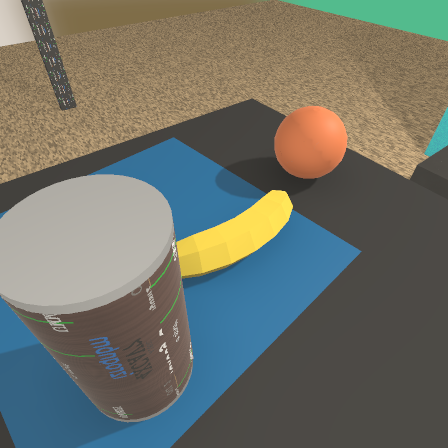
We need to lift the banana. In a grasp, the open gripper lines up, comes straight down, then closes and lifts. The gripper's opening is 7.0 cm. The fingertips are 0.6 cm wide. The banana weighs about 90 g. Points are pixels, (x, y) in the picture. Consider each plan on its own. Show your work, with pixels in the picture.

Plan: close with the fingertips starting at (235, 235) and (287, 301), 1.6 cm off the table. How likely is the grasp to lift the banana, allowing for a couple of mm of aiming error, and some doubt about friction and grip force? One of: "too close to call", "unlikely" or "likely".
Way in: a finger hits the banana at (238, 220).
Answer: unlikely

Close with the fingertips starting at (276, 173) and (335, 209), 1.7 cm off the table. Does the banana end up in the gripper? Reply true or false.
Way in: clear.
Between the pads: nothing. They close 1.2 cm to the side of it.
Answer: false
